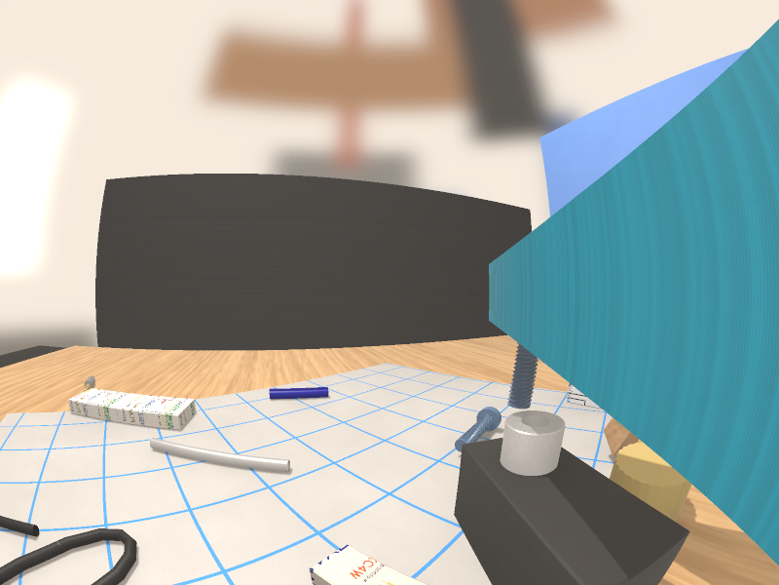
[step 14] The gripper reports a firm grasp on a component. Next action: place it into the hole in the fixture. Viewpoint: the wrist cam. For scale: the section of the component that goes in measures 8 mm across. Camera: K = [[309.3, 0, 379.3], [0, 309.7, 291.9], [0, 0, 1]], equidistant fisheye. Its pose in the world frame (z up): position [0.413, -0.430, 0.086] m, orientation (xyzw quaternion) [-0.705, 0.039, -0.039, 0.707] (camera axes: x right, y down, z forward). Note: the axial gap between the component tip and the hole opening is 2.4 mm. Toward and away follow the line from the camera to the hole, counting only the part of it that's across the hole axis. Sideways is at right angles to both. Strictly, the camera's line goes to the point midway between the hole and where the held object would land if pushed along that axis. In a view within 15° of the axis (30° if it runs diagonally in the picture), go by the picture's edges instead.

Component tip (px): [518, 405]
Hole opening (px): [535, 421]
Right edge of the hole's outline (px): [549, 421]
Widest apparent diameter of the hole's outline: 29 px
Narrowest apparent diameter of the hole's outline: 11 px
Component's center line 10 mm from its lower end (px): [524, 375]
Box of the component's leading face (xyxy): [507, 402, 529, 409]
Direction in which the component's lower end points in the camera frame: [-0.12, 0.99, -0.04]
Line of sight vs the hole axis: 67°
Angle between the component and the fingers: 90°
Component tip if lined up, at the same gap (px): [536, 413]
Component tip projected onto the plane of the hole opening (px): [517, 412]
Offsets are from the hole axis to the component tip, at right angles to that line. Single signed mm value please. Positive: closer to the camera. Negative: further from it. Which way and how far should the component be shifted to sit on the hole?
6
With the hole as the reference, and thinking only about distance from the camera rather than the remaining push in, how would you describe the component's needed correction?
Closer to the camera
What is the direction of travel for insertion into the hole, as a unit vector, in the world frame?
[0.00, 0.00, -1.00]
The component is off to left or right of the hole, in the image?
Left
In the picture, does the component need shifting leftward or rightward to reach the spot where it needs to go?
It needs shifting rightward.
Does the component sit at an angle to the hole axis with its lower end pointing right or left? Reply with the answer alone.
Left
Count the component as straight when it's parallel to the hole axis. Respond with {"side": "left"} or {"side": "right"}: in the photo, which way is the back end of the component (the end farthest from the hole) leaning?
{"side": "right"}
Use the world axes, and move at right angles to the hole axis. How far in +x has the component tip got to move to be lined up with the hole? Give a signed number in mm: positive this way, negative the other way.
1
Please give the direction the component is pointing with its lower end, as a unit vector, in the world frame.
[-0.12, -0.02, -0.99]
